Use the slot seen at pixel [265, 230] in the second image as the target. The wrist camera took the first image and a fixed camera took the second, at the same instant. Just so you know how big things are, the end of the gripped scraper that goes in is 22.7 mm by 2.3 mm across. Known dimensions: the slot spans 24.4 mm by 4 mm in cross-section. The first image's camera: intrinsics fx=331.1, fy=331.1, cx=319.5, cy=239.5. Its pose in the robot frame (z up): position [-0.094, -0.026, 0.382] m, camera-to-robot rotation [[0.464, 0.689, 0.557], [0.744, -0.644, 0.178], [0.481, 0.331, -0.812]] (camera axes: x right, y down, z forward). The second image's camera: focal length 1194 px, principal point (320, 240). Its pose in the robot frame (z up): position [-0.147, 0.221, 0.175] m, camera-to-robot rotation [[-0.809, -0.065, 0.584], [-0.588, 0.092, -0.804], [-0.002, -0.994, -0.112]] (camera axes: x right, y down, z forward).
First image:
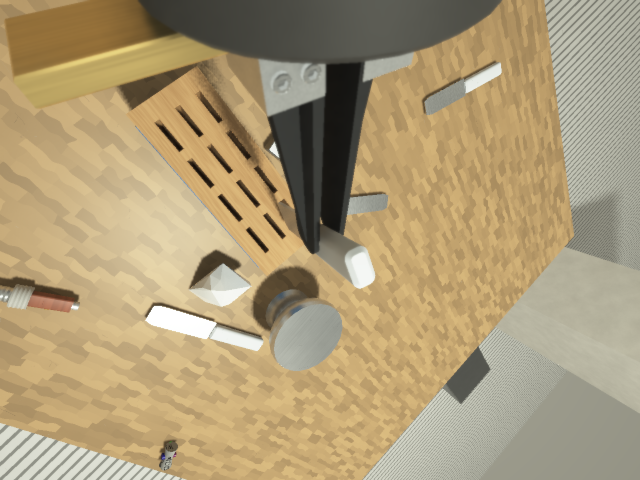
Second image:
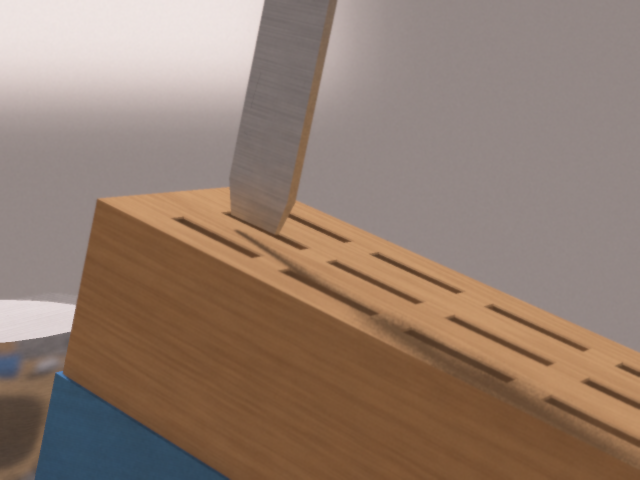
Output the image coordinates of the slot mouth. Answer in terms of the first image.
(274, 225)
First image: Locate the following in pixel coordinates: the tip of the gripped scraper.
(282, 214)
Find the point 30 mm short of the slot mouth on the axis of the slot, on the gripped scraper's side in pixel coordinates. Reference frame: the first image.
(282, 228)
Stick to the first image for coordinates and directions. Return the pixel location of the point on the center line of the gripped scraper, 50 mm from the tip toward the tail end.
(299, 225)
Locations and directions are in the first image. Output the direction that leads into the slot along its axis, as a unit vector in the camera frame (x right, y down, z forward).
[-0.32, -0.11, 0.94]
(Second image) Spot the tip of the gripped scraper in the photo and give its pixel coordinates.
(254, 224)
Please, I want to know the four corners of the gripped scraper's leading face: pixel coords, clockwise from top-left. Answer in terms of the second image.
(231, 214), (234, 214), (278, 234), (274, 234)
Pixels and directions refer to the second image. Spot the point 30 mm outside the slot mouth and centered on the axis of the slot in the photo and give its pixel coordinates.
(295, 108)
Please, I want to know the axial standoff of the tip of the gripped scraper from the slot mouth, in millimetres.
4 mm
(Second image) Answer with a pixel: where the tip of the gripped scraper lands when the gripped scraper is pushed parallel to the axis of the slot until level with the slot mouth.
(250, 239)
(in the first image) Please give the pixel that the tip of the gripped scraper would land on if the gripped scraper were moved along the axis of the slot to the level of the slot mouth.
(281, 214)
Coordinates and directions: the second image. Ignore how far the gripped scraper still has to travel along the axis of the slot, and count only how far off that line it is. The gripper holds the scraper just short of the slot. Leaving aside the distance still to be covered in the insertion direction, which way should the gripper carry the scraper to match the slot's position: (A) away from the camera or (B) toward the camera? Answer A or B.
A
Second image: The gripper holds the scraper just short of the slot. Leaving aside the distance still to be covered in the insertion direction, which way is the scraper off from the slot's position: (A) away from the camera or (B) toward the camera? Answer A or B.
B
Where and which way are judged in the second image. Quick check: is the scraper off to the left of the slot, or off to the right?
It's off to the left.
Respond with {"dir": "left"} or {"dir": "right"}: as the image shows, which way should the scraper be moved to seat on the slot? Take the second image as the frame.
{"dir": "right"}
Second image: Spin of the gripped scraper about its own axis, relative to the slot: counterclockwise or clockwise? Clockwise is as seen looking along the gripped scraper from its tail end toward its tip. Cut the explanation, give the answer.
clockwise
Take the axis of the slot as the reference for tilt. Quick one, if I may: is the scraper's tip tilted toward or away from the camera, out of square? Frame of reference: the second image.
Toward
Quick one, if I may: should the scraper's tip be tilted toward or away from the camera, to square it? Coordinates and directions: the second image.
Away
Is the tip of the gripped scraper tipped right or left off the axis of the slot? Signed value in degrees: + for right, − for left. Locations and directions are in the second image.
2
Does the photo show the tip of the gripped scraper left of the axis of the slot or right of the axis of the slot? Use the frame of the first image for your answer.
right
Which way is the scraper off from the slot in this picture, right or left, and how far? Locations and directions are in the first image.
Right, 6 mm
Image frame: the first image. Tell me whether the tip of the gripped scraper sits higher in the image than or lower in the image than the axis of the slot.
higher
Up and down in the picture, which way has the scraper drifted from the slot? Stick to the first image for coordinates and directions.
Up
